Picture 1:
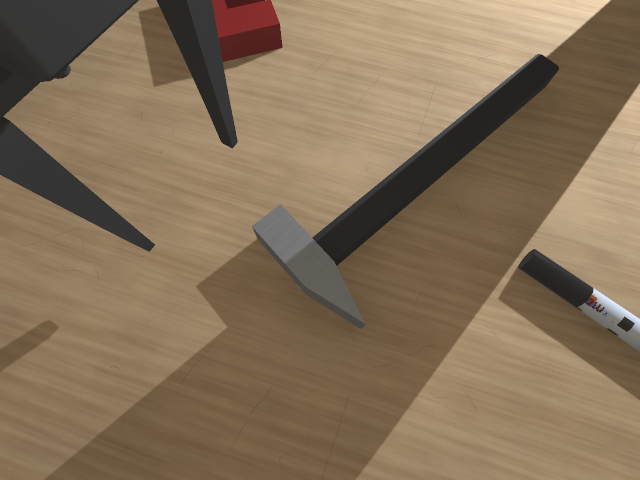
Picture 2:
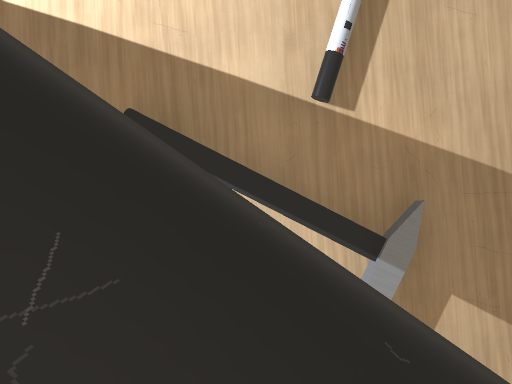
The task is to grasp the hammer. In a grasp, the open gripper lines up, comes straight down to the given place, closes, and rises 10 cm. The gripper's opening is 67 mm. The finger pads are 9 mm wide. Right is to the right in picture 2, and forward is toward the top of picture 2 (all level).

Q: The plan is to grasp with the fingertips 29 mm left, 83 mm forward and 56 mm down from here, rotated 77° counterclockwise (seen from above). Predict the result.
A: It's held firmly, and lifts cleanly.

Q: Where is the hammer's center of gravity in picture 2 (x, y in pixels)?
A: [369, 248]
